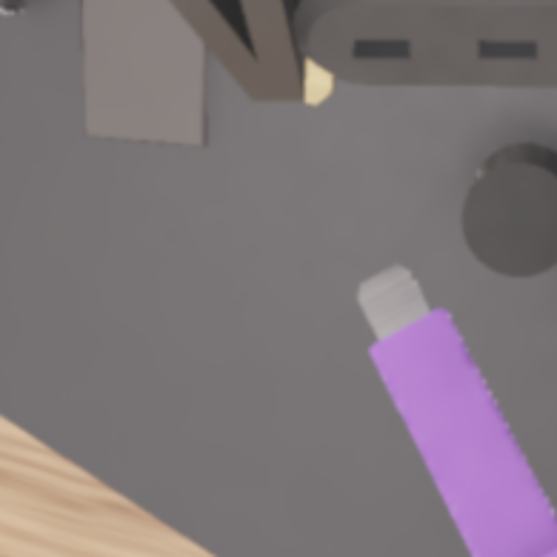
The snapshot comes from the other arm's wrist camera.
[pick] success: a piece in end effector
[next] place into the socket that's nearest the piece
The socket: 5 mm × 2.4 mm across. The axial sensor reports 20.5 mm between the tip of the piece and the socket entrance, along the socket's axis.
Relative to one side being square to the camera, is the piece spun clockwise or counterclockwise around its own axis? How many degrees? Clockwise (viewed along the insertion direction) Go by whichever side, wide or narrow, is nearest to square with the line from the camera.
counterclockwise, 4°
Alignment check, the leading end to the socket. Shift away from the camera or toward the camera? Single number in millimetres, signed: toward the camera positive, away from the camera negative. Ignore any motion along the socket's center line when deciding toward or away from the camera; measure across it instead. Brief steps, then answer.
Leading end at (380, 277), socket at (380, 49)
Gap along the axis ≈ 20.5 mm
Pushed straight in, it lands at (390, 72)
Its miss has a component of 22.7 px away from the camera
Scale that way ≈ 7.44 px/mm
Offset = 22.7 / 7.44 = 3.1 mm
=> 3.1
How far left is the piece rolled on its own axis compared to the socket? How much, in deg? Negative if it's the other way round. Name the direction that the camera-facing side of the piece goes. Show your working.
Across its leading end, its midline runs from (362, 288) to (399, 267)
Matched to the socket, that would run from (361, 285) to (400, 270)
So it's rolled about 14° left
=> 14
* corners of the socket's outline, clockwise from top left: (350, 39), (409, 40), (410, 58), (352, 58)
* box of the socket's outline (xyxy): [350, 39, 410, 58]
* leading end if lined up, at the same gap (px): (370, 257)
